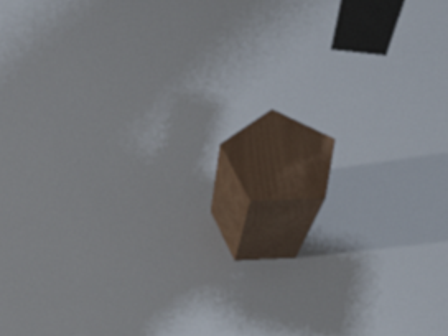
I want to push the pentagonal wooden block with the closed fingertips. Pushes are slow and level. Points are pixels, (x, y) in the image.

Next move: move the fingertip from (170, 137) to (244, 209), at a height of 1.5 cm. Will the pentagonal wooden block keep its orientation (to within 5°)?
No.
